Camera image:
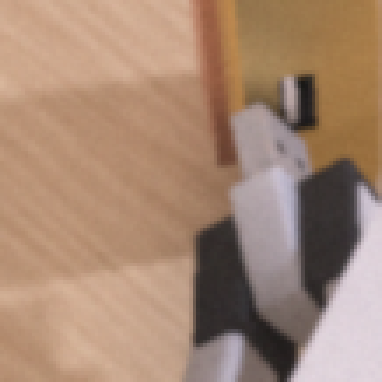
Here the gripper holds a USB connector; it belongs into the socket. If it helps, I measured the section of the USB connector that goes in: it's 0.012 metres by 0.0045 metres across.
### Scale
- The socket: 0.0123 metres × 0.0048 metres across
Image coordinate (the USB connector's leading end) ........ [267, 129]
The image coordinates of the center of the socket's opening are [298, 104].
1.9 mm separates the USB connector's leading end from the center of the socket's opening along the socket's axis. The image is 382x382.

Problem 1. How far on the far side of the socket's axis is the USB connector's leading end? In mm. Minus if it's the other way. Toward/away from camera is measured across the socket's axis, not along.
1.0
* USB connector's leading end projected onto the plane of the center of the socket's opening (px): [264, 117]
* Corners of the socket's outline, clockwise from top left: [278, 79], [315, 72], [318, 127], [282, 135]

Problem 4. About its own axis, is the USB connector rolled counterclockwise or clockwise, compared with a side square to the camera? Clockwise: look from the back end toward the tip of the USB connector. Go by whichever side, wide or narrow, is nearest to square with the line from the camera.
Counterclockwise
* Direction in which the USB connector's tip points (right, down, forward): [-0.28, -0.71, 0.64]
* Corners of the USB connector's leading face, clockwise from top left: [229, 116], [259, 100], [304, 141], [275, 156]
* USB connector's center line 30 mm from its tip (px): [313, 323]

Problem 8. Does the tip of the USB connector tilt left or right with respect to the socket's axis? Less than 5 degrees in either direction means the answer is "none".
none

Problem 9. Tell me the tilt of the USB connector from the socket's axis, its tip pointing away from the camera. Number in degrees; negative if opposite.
1

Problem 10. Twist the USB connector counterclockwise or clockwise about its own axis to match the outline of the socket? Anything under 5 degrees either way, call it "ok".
Clockwise

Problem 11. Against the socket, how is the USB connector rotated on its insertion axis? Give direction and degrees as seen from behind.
Anticlockwise 27°
